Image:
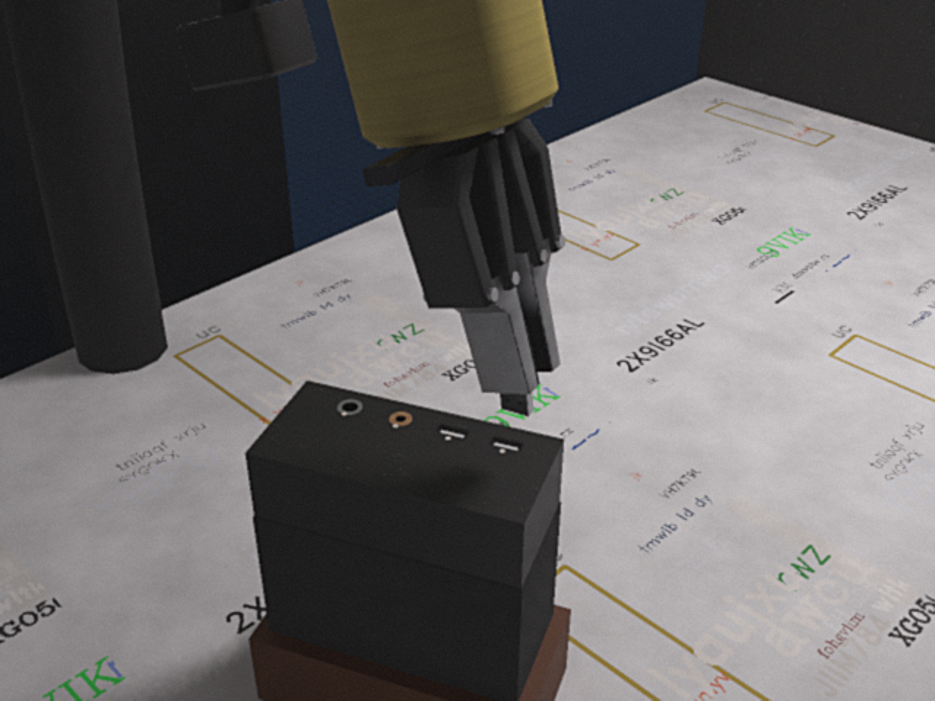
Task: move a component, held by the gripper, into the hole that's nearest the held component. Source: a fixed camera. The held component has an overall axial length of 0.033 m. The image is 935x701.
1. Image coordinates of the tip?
(517, 409)

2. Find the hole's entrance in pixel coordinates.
(506, 443)

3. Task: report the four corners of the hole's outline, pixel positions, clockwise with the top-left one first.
(493, 436), (523, 443), (519, 451), (489, 443)

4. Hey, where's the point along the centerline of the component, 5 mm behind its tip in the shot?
(516, 399)

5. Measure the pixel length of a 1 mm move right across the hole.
2.5

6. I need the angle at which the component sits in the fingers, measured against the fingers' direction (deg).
16.8°

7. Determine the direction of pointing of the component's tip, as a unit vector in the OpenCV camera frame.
[0.09, 0.80, 0.59]

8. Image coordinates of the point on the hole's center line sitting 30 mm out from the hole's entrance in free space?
(508, 381)

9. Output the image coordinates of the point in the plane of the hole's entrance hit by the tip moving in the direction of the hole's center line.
(515, 451)

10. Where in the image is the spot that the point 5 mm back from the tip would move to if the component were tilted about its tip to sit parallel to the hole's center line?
(517, 399)

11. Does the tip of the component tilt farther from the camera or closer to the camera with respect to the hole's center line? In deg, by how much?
farther, 2.7°

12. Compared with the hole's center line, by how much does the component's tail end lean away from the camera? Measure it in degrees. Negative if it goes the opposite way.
-2.7

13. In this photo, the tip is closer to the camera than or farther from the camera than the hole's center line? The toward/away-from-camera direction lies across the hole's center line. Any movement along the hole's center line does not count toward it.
closer

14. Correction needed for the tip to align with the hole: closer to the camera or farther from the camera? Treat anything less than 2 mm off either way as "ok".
farther

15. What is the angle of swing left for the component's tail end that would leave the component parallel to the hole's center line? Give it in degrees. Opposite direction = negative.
-5.5

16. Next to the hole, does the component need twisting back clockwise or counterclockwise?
counterclockwise

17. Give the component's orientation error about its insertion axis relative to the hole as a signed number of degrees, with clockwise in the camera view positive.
9.7°

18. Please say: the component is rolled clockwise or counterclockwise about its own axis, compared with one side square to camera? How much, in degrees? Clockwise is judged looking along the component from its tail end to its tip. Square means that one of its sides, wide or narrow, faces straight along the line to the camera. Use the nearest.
clockwise, 30.9°

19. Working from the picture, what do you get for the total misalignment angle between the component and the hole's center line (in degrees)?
6.1°
